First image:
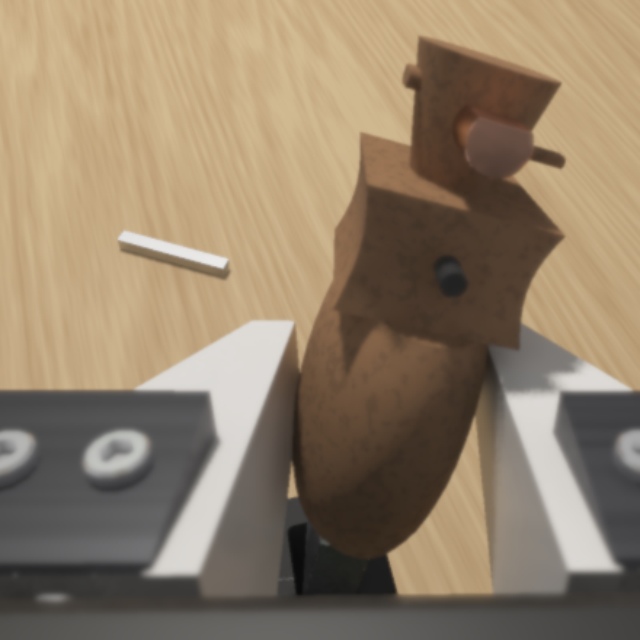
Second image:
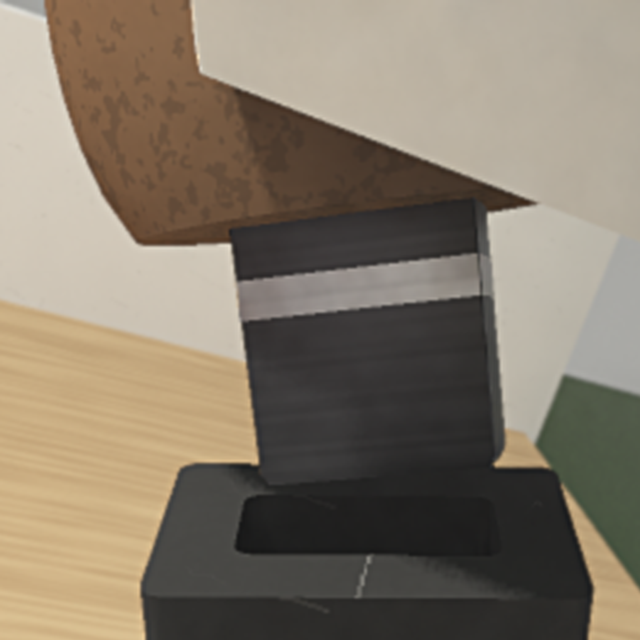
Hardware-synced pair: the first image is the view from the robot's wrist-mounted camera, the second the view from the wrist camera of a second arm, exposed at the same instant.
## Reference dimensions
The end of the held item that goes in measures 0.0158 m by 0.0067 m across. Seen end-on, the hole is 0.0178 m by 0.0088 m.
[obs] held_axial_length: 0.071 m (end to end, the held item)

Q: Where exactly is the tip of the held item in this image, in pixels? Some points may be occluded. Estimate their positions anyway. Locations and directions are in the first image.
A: x=327, y=561

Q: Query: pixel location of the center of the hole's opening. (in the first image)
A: x=323, y=570

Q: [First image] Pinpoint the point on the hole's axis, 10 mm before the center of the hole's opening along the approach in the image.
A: x=317, y=528

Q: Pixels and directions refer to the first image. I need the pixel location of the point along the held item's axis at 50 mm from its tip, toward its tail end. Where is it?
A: x=430, y=242

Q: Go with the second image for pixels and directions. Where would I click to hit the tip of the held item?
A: x=386, y=470

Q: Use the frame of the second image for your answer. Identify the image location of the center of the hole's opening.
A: x=368, y=524

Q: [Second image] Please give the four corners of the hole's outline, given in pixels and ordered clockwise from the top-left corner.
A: x=245, y=494, x=492, y=497, x=503, y=556, x=232, y=554

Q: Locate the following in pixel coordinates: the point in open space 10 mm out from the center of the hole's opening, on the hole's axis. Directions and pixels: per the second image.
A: x=369, y=387

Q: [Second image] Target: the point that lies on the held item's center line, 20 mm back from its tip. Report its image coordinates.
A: x=354, y=161

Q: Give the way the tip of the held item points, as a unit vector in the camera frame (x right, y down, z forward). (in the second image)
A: [0.10, 0.97, 0.21]

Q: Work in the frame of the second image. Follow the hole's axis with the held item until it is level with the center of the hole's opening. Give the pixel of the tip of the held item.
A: x=386, y=519

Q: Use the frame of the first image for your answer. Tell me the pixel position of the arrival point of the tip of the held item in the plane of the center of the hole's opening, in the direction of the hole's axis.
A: x=329, y=576

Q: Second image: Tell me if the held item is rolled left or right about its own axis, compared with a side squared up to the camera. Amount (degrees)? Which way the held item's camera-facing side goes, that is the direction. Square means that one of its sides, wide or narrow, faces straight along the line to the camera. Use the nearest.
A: Left, 12°

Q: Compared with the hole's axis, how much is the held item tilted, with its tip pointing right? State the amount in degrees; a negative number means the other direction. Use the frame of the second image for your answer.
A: +7

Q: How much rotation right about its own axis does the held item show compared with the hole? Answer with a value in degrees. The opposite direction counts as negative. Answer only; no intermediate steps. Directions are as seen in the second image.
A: -11

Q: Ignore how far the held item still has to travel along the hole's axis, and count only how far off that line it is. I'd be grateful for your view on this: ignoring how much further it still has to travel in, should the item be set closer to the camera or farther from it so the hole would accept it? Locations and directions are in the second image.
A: closer

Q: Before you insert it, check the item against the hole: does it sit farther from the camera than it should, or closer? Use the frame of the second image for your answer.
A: Farther

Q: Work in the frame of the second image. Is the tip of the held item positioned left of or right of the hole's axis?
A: Right

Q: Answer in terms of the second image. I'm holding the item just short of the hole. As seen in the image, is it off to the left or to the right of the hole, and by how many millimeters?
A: To the right, 1.2 mm

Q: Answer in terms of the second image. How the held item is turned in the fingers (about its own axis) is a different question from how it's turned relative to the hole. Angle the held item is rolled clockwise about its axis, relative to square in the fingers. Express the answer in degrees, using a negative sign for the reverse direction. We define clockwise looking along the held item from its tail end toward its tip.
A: -4

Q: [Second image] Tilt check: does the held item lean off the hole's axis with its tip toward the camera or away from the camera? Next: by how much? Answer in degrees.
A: Toward, 19°

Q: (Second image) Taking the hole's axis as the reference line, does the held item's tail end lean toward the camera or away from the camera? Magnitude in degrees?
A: Away, 19°

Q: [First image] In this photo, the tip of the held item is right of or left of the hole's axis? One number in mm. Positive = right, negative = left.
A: +0.7
